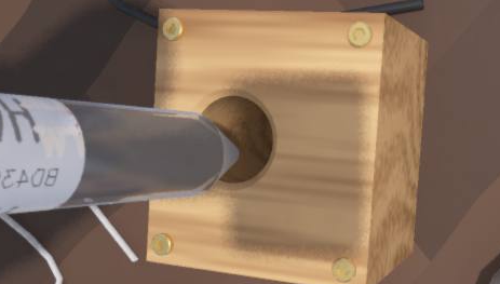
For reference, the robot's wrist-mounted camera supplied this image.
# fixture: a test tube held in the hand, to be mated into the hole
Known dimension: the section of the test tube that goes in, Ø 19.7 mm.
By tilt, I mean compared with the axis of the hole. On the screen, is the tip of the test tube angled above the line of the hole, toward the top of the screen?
No

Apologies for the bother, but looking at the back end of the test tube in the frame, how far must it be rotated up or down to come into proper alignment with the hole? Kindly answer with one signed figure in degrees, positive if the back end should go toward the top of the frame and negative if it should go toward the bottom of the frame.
-2°

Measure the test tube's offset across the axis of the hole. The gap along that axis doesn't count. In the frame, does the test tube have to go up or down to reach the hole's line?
It has to go up in the frame.

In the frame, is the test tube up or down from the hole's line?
It's down from the line in the frame.

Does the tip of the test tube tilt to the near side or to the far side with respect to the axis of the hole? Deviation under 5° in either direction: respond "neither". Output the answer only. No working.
near side

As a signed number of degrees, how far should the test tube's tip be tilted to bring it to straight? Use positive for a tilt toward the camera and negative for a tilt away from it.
-6°

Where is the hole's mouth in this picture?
(229, 139)

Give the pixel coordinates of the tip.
(230, 154)

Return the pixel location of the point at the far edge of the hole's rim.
(190, 142)

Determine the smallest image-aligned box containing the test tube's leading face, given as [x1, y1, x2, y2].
[222, 144, 238, 163]

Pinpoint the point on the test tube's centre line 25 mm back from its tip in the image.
(168, 154)

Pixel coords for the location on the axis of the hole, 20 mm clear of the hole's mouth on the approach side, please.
(189, 141)

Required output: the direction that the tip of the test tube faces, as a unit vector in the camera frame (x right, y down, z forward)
[0.41, 0.00, 0.91]

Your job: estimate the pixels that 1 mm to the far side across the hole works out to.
3.5

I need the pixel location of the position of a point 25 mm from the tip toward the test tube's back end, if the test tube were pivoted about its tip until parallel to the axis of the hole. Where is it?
(178, 158)

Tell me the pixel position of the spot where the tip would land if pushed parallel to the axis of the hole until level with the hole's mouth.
(233, 153)
